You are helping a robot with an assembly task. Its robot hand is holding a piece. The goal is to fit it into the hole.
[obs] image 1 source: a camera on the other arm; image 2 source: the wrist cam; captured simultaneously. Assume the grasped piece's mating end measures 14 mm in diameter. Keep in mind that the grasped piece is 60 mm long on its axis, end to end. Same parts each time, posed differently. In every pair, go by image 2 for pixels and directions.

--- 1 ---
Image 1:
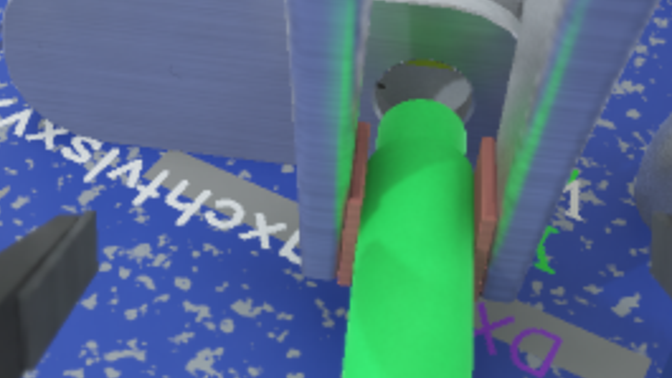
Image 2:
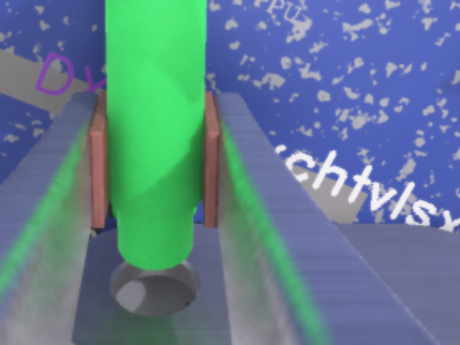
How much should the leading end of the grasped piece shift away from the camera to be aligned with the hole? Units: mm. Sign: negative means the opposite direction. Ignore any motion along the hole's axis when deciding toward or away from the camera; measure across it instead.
0.0
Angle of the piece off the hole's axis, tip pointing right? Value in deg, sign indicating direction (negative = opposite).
0.0
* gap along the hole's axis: 7.8 mm

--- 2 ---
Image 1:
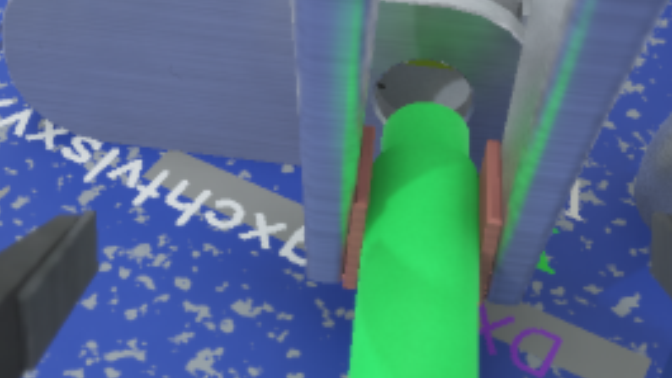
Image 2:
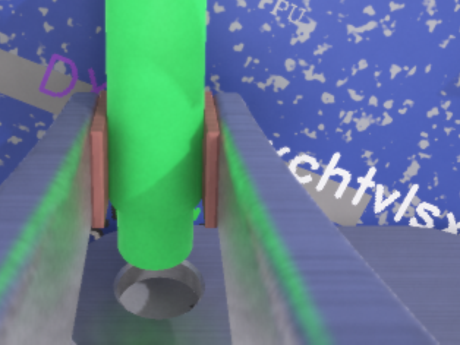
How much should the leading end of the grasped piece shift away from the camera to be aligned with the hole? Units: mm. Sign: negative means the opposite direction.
-0.3
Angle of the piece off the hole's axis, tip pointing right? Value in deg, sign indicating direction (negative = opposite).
0.1
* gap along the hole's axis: 8.1 mm

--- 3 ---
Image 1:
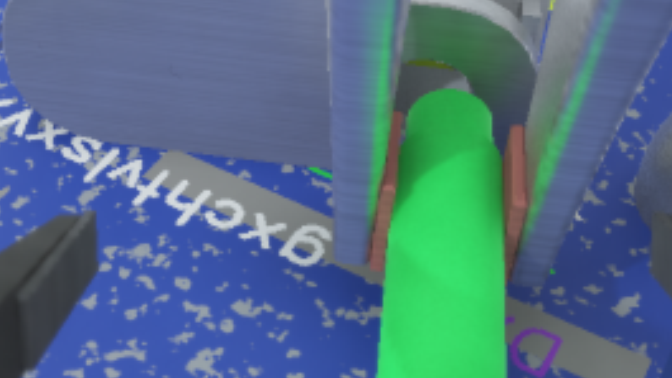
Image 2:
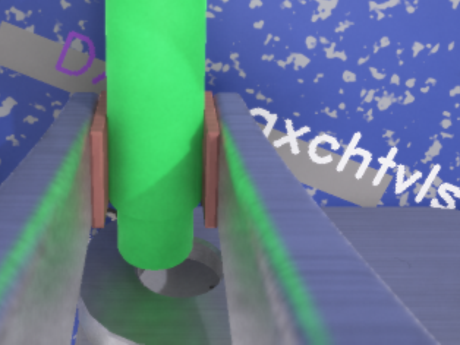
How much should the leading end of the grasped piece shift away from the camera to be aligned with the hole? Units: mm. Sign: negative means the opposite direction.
-1.1
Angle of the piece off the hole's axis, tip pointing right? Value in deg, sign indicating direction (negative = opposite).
0.0
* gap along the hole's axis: 2.9 mm

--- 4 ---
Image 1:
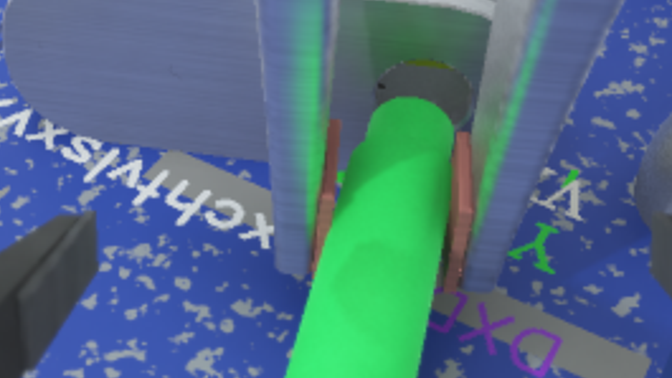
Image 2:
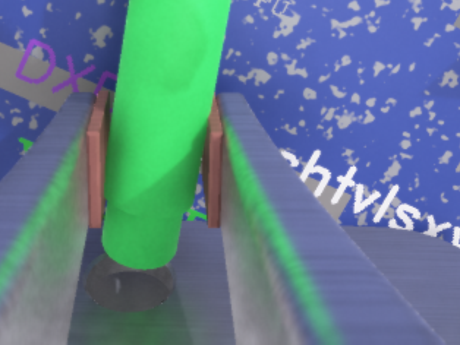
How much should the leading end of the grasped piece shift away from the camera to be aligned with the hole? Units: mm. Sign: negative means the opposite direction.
-1.5
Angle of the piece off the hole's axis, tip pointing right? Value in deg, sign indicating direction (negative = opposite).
-6.7
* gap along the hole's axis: 5.6 mm

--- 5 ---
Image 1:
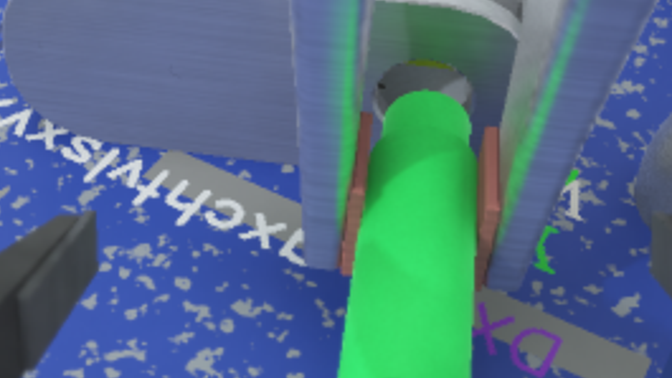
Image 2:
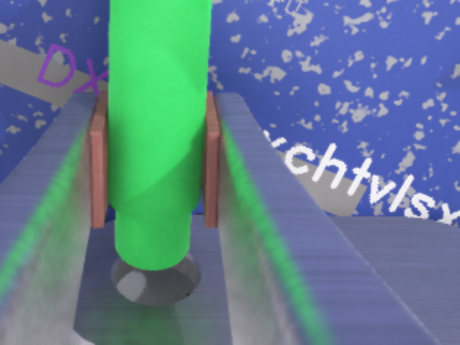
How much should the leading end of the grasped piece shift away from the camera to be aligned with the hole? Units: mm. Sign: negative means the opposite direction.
0.5
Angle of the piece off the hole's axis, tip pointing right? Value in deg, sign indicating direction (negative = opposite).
-1.4
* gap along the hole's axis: 6.3 mm
